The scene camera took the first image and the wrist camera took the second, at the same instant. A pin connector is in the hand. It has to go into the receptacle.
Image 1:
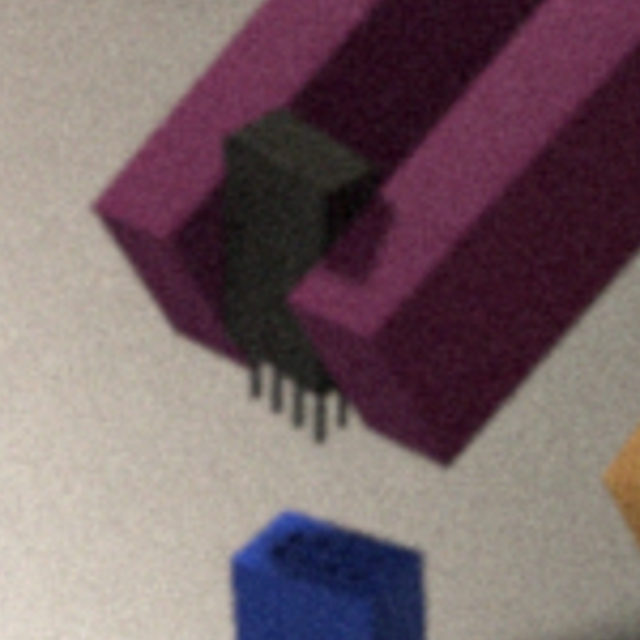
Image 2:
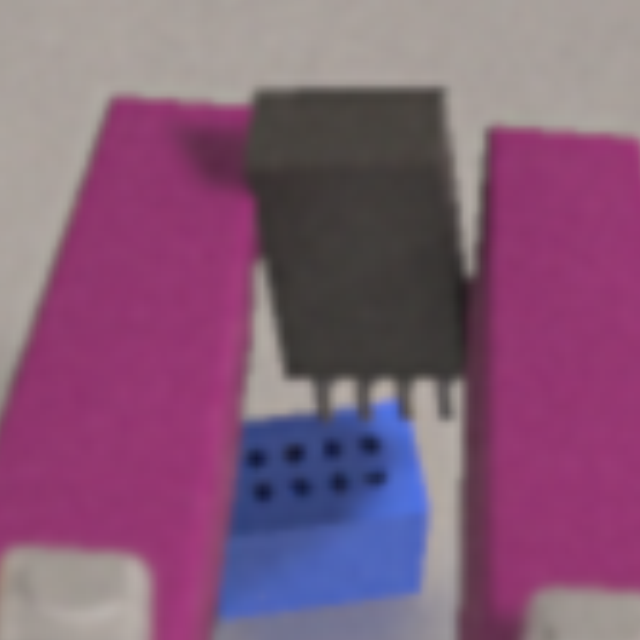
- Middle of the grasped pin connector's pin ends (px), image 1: (298, 410)
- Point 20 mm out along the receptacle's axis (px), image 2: (326, 302)
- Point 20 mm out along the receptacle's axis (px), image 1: (317, 350)
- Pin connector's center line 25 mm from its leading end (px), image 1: (300, 166)
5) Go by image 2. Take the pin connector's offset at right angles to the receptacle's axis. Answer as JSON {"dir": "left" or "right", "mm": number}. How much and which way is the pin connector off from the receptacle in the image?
{"dir": "right", "mm": 4.2}
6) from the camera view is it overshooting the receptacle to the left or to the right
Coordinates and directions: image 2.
to the right
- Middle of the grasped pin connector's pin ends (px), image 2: (387, 399)
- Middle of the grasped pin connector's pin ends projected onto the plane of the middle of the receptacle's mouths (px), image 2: (378, 493)
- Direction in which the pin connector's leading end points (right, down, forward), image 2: [0.08, 0.64, 0.76]
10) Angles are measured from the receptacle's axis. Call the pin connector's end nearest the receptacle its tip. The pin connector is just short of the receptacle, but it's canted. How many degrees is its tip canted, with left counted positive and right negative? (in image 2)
-8°
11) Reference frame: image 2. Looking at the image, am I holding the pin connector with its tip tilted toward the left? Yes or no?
No
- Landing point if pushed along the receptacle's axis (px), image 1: (305, 528)
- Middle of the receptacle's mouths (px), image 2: (316, 467)
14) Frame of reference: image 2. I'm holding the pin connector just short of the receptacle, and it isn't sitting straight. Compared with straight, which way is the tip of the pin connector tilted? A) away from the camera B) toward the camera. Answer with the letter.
B
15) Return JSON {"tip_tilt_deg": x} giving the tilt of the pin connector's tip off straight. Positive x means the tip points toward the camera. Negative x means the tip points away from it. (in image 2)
{"tip_tilt_deg": 4}
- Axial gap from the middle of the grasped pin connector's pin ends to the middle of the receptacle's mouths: 11.8 mm
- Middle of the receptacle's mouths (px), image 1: (327, 555)
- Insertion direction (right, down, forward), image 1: [-0.01, 0.84, 0.54]
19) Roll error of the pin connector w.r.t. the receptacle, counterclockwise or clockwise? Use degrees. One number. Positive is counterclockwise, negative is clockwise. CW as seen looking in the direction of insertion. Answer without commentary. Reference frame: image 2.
-14
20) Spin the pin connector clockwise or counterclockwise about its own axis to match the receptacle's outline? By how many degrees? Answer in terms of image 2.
Counterclockwise, 14 degrees
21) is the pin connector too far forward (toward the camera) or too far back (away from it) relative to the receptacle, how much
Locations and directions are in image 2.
too far forward, 1.6 mm
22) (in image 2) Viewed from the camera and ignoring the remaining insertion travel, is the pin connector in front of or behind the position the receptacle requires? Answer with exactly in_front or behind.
in_front
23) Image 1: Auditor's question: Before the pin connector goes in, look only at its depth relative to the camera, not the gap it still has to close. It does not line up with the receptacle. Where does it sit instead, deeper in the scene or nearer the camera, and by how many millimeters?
Deeper in the scene, 4.2 mm
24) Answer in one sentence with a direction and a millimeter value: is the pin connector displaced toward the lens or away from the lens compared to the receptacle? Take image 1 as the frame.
It is displaced 4.2 mm away from the lens.
